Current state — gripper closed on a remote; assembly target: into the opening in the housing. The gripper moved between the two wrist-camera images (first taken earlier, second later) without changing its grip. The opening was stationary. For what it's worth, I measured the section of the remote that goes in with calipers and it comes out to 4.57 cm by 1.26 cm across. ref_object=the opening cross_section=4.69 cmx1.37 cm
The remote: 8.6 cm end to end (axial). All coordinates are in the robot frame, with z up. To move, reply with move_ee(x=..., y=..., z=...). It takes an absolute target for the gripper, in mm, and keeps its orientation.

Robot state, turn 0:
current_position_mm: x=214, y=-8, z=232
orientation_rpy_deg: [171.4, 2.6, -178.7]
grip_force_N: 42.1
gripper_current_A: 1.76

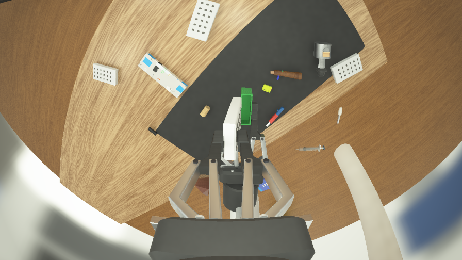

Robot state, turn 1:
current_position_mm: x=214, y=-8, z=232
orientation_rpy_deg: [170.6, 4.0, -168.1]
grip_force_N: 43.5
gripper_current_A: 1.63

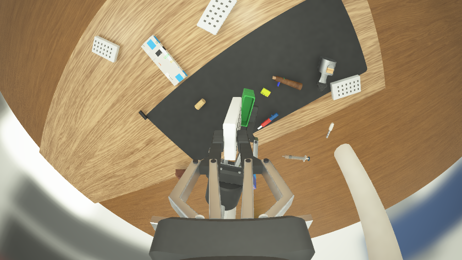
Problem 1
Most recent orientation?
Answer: [170.6, 4.0, -168.1]
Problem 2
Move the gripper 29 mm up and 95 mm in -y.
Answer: move_ee(x=214, y=-103, z=261)
